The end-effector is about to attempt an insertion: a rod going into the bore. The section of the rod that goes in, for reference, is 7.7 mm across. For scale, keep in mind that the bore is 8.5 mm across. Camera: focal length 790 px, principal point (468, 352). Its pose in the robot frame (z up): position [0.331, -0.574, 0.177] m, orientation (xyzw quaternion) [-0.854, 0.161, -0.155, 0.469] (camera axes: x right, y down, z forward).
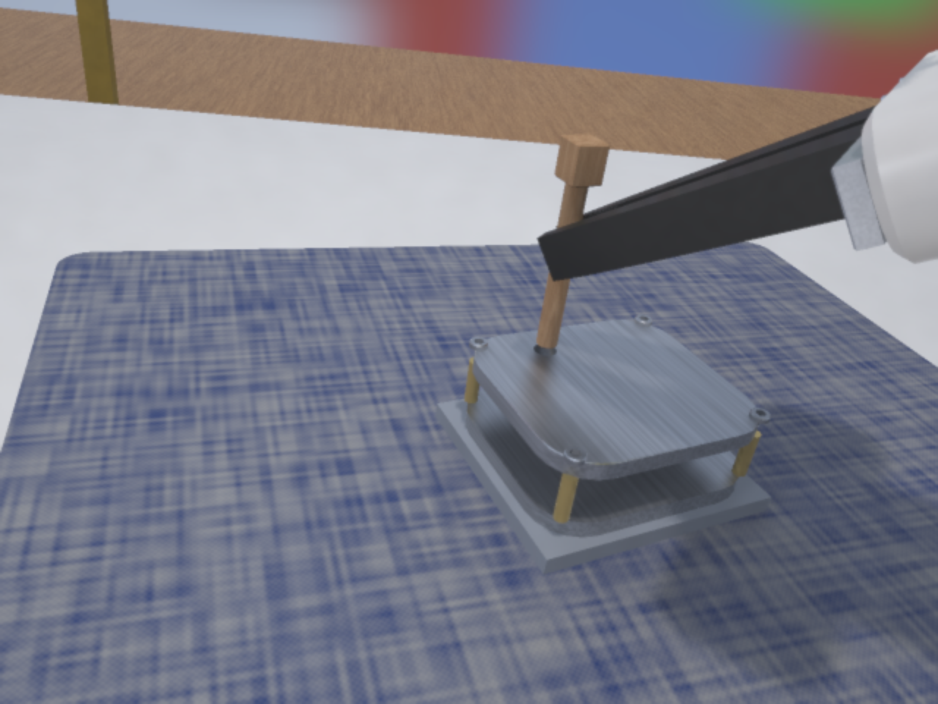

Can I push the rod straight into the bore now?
Yes. It's lined up and straight, so push it straight in.
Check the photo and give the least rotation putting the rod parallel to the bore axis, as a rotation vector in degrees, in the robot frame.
[0, 0, 0]
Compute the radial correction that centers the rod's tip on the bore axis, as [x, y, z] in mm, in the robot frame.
[-0.1, 0.0, 0.0]
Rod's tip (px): (546, 342)
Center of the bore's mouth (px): (545, 349)
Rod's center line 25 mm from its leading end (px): (558, 279)
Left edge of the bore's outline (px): (533, 347)
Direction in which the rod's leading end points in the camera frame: [-0.11, 0.85, 0.51]
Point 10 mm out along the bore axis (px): (549, 325)
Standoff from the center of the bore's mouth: 3.0 mm
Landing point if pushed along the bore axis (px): (545, 349)
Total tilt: 0°
